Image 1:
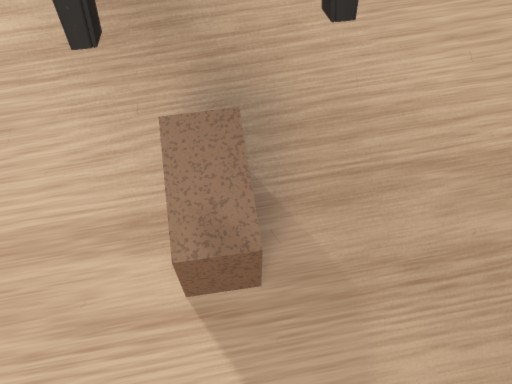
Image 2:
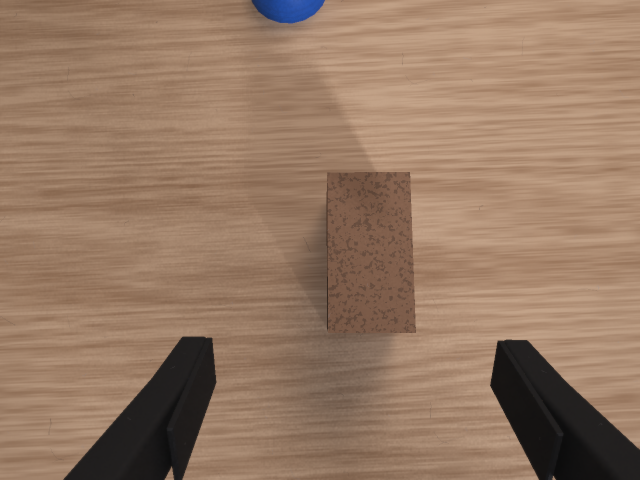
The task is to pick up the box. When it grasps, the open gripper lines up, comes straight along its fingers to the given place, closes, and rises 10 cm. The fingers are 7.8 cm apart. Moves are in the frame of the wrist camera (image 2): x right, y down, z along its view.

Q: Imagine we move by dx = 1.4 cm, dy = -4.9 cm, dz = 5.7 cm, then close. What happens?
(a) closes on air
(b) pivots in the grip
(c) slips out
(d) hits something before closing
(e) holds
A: e

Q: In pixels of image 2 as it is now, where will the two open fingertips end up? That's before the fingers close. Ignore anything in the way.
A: [281, 202] and [472, 204]

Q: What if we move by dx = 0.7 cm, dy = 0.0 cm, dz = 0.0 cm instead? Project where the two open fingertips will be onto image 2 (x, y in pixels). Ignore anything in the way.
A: [238, 359] and [517, 362]

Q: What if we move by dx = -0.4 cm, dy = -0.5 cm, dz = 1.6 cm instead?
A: [213, 330] and [460, 332]

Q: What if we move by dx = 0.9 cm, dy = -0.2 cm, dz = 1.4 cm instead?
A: [253, 340] and [503, 342]

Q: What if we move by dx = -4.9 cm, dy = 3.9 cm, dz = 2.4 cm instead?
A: [84, 456] and [318, 459]

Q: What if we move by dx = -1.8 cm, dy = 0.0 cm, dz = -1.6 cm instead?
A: [125, 377] and [444, 380]

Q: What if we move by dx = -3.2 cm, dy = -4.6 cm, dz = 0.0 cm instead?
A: [102, 197] and [380, 199]
